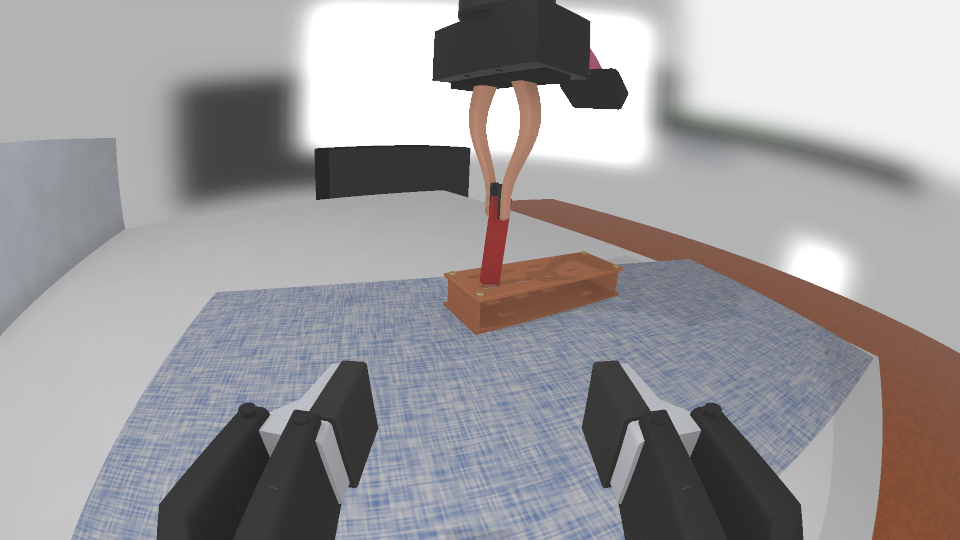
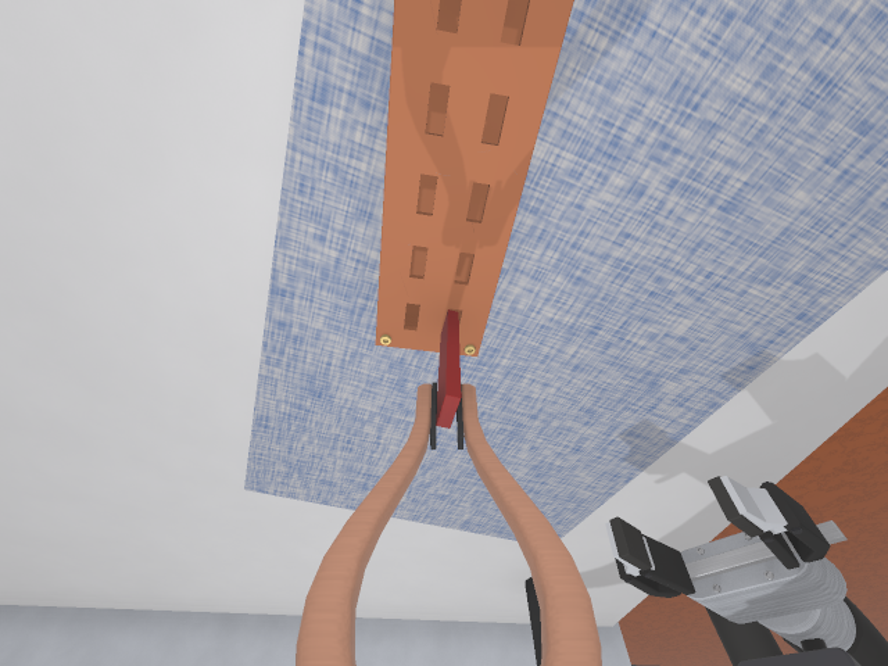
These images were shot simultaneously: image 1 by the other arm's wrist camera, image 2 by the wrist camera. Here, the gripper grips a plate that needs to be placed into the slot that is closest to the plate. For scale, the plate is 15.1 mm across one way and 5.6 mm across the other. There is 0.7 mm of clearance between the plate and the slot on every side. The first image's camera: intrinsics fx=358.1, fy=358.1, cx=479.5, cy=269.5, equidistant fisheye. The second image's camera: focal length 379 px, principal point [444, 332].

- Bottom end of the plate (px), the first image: [489, 282]
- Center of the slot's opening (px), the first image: [490, 285]
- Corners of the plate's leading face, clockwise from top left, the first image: [479, 281], [496, 281], [499, 283], [482, 283]
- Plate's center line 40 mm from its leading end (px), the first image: [496, 233]
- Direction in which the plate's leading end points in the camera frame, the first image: [-0.13, 0.96, 0.25]
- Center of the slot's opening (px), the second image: [453, 322]
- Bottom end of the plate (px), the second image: [449, 323]
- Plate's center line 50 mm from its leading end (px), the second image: [448, 382]
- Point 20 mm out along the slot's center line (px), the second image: [454, 346]
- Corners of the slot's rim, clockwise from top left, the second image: [449, 308], [462, 310], [457, 335], [444, 334]
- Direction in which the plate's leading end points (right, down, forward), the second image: [0.02, -0.49, 0.87]
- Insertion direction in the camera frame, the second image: [0.00, -0.60, 0.80]
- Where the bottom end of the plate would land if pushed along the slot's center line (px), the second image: [449, 321]
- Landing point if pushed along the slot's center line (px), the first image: [489, 284]
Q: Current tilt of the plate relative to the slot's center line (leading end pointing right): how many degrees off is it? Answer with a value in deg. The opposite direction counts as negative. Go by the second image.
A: 1
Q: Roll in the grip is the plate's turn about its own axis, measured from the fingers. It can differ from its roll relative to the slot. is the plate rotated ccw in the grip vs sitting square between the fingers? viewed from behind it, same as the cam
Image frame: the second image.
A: no
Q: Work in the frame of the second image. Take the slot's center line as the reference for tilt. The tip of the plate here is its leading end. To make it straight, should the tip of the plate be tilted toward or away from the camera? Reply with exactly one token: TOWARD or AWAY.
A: TOWARD
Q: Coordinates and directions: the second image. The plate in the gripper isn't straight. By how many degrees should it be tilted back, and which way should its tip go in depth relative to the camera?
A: 7°, tip toward the camera
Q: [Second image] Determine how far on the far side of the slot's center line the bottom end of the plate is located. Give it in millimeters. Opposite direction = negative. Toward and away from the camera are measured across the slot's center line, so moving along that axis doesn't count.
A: -0.8
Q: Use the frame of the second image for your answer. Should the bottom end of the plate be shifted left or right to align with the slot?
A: Right
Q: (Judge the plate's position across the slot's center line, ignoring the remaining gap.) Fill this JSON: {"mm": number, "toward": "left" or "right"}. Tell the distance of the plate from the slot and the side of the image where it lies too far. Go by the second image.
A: {"mm": 1.9, "toward": "left"}
